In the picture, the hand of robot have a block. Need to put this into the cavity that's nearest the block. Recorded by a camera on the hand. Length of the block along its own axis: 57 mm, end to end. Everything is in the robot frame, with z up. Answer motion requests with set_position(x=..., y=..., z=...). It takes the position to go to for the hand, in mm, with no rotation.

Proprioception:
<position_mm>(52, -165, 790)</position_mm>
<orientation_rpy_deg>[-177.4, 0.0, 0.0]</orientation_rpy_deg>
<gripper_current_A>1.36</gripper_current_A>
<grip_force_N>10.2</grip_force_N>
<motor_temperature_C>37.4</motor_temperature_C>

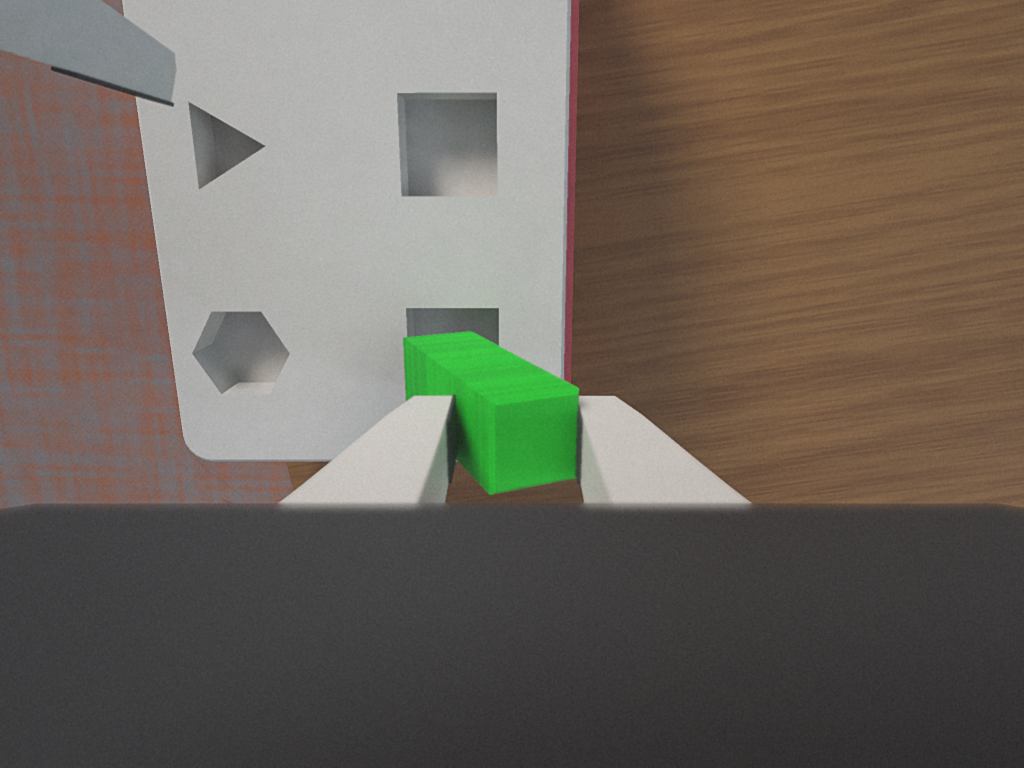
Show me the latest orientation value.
[-177.4, 0.0, 0.0]
